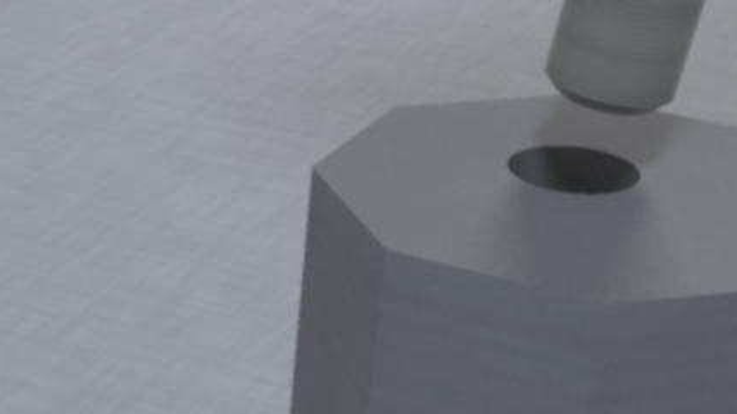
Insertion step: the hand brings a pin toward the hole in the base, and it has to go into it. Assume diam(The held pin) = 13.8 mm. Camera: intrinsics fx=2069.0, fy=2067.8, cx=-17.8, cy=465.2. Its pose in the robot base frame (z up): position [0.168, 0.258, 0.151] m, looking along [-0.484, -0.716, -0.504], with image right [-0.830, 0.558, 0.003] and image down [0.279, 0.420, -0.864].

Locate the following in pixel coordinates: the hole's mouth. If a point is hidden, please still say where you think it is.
x=573, y=169
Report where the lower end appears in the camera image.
x=604, y=95
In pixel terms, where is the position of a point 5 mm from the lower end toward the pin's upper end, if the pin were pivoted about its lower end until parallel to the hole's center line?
x=612, y=50
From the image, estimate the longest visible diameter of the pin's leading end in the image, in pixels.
102 px
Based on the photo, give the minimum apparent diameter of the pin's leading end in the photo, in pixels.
33 px
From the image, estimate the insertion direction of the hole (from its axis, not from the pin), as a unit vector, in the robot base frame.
[0.00, 0.00, -1.00]
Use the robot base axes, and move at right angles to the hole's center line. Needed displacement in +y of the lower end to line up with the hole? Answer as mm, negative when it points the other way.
0
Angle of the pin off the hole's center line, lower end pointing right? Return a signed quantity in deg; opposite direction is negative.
-7
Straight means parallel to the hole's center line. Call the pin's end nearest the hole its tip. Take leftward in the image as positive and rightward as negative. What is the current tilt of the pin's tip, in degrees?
7°
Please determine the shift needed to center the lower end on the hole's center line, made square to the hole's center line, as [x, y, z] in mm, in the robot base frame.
[2.7, -0.4, 0.0]
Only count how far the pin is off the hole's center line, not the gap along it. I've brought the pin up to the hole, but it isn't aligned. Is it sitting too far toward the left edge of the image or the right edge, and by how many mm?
The right edge, 2 mm
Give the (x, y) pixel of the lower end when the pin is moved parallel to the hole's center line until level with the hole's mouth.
x=593, y=165
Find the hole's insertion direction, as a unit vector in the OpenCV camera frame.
[0.00, 0.86, 0.50]
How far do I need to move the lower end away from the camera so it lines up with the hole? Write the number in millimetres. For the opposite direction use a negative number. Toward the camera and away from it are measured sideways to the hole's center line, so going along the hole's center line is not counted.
-2
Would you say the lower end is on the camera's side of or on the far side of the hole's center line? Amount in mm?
Far side, 2 mm
